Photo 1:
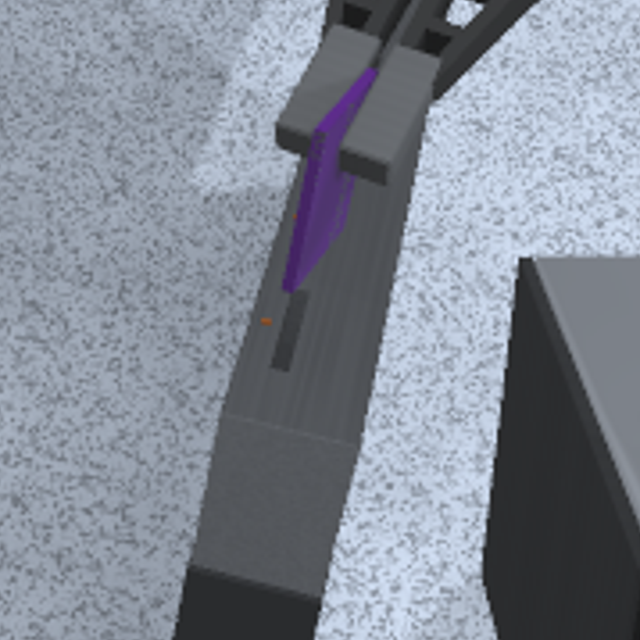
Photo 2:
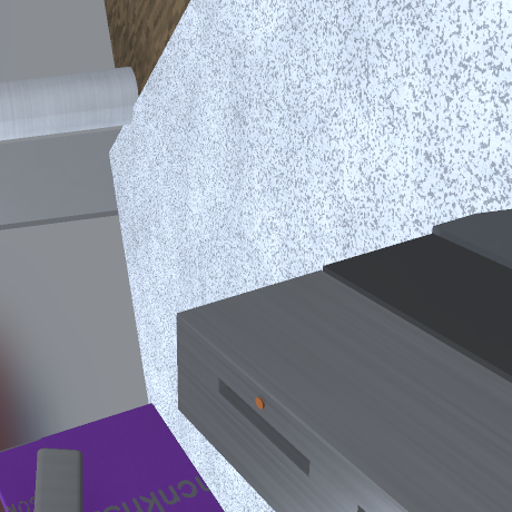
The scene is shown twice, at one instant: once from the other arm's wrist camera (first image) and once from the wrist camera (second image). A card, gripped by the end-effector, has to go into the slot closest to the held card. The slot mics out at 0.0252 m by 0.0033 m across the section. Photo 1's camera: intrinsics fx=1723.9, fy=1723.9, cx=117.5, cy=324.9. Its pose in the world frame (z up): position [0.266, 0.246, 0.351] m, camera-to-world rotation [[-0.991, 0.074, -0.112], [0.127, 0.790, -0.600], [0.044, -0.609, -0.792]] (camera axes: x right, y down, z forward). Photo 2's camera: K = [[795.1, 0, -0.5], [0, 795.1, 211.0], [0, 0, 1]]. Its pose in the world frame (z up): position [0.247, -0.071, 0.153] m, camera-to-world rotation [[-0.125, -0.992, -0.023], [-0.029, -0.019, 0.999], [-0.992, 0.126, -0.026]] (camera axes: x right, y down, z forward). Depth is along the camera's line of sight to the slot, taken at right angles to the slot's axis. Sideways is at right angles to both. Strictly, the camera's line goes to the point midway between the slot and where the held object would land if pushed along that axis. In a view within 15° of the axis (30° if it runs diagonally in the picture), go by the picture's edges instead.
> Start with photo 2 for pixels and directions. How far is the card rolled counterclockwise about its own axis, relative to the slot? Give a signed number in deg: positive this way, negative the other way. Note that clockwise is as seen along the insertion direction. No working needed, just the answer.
-13
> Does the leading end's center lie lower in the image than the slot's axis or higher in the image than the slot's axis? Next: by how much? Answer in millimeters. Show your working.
Leading end at [186, 458], slot at [260, 423]
Gap along the axis ≈ 15.2 mm
Pushed straight in, it lands at [262, 431]
Its miss has a component of 8.3 px down in the image
Scale that way ≈ 6.11 px/mm
Offset = 8.3 / 6.11 = 1.4 mm
So: 1.4 mm lower
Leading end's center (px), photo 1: [313, 258]
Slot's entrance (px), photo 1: [290, 328]
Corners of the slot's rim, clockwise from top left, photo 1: [292, 287], [310, 291], [288, 372], [269, 367]
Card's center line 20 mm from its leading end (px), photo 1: [334, 161]
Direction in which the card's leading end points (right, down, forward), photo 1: [-0.10, 0.79, 0.61]
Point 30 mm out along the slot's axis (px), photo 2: [106, 478]
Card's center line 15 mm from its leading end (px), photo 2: [106, 486]
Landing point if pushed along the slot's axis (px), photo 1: [298, 328]
